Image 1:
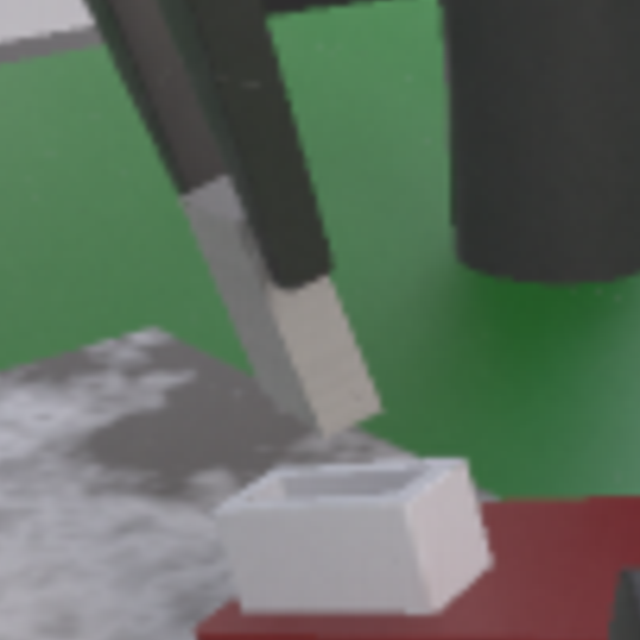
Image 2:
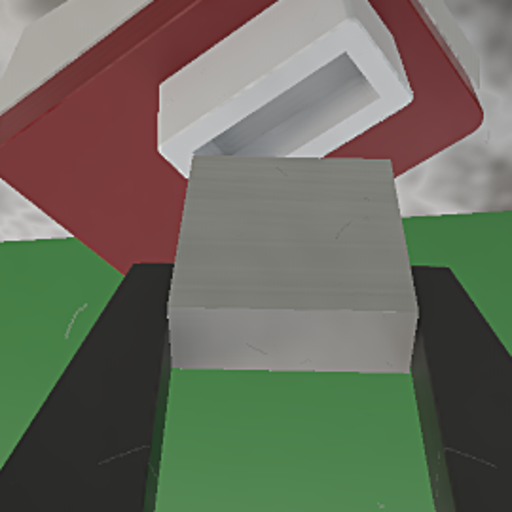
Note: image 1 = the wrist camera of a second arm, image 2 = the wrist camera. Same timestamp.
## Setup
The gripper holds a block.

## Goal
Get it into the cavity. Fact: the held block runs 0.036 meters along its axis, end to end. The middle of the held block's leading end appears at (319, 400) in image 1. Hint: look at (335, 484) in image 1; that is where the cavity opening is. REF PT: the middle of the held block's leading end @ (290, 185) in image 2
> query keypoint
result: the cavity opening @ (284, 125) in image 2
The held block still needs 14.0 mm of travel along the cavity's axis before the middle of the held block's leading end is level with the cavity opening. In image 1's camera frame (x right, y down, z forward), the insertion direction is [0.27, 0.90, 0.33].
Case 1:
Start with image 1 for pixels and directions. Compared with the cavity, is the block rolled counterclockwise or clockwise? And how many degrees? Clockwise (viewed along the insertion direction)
clockwise, 37°
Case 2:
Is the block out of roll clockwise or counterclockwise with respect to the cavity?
clockwise
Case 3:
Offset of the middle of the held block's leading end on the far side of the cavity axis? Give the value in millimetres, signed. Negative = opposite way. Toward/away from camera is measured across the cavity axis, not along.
-0.1
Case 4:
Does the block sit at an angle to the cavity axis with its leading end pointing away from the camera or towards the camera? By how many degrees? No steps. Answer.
away, 8°
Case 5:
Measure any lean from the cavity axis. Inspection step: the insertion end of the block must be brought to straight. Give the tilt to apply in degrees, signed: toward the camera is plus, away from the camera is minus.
8°
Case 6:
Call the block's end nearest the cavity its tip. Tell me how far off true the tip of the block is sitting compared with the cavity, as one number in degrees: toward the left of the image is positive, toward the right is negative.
-6°
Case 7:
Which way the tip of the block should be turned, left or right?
It should be turned to the left.
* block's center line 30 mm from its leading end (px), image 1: (248, 230)
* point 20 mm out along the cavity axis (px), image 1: (302, 366)
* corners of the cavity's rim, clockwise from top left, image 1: (242, 500), (279, 476), (432, 467), (397, 493)
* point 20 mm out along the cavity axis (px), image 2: (297, 205)
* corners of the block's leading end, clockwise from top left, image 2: (192, 155), (390, 159), (384, 214), (195, 210)
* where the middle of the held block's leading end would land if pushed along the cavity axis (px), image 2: (282, 131)
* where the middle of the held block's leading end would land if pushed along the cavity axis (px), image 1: (343, 482)
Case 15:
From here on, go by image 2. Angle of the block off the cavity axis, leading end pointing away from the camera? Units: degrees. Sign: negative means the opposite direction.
9
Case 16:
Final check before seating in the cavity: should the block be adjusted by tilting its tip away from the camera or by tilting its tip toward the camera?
It should be adjusted by tilting its tip 9° toward the camera.
